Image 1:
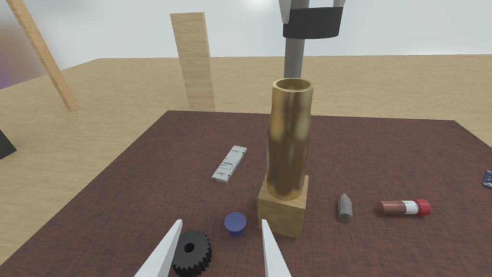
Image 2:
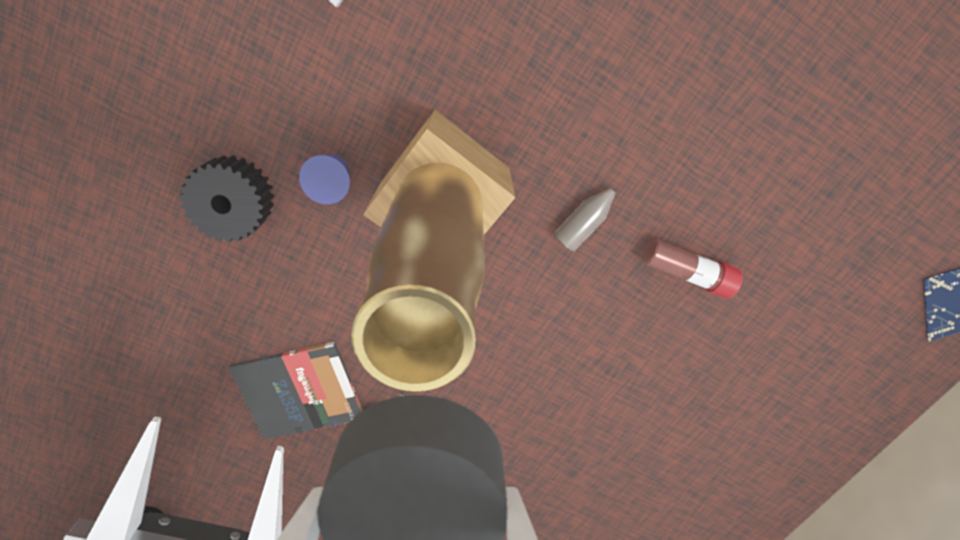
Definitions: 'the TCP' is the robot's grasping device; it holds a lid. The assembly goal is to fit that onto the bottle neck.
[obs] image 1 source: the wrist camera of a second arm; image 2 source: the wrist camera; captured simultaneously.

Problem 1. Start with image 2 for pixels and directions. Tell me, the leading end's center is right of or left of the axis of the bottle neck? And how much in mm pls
Right, 6.7 mm
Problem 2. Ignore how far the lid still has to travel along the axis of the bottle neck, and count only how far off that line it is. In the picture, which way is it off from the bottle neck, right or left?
right
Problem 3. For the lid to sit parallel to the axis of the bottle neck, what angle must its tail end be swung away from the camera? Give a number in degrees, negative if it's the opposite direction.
1
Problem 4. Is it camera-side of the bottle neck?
No.
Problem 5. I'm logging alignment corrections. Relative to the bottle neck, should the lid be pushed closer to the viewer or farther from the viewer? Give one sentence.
It should be pushed closer to the viewer.
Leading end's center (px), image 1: (309, 35)
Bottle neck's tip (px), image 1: (292, 83)
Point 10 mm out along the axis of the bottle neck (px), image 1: (293, 72)
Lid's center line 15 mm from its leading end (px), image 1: (312, 12)
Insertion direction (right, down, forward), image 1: [0.05, 0.83, 0.56]
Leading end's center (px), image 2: (419, 463)
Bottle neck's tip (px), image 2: (413, 341)
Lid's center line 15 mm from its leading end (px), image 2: (413, 511)
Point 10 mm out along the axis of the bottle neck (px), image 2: (409, 360)
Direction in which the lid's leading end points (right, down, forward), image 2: [-0.01, -0.40, 0.92]
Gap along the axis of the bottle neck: 40.3 mm
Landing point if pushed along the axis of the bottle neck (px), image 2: (431, 370)
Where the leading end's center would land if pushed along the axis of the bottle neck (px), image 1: (304, 86)
